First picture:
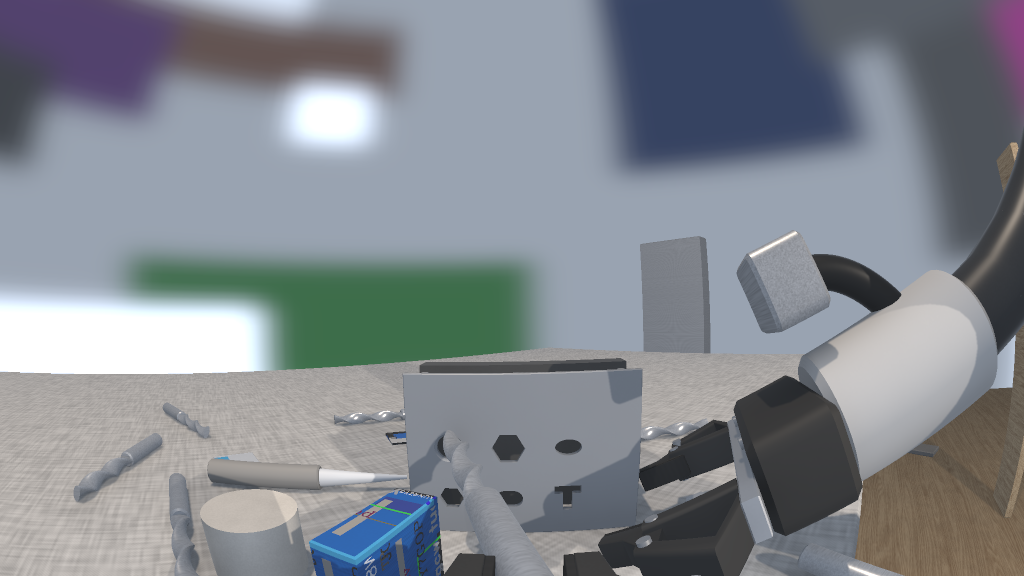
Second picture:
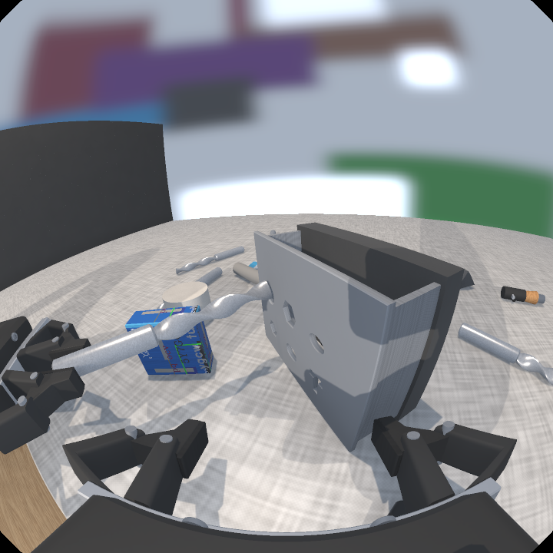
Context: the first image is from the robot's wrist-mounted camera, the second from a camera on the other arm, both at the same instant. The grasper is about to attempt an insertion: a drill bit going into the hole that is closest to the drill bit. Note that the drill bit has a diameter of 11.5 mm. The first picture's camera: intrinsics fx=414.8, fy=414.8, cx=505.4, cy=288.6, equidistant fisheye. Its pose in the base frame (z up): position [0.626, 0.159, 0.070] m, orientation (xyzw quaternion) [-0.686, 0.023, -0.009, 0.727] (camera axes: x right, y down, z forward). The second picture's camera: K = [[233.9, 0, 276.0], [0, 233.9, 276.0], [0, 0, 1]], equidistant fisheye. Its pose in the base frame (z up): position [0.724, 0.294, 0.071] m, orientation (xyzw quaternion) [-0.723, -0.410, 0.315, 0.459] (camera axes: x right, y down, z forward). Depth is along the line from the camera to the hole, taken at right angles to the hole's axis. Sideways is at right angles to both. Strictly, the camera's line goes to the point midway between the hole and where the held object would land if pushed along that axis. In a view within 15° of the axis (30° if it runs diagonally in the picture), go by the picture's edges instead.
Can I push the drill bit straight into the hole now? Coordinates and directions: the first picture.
No. Swing the drill bit's rear end 15° left and 10° farther from the camera, pivoting on its leading end. Move the drill bit 5.2 mm farther from the camera. Then slide it straight in.
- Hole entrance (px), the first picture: (448, 448)
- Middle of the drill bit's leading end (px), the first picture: (453, 440)
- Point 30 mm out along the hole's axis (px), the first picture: (435, 471)
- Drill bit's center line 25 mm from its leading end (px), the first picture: (461, 457)
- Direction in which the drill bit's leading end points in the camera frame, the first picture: [-0.25, 0.07, 0.97]
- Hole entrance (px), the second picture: (269, 293)
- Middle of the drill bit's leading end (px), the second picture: (267, 289)
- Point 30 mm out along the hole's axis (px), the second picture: (222, 305)
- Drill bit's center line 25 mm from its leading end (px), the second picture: (231, 304)
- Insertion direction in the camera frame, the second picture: [0.92, -0.21, 0.33]
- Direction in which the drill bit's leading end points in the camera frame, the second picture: [0.77, -0.29, 0.57]
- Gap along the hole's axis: 1.7 mm
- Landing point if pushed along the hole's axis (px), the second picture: (270, 288)
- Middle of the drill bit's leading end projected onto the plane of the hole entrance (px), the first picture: (453, 439)

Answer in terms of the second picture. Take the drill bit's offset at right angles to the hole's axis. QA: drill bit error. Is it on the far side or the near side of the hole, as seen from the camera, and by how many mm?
Near side, 4.4 mm
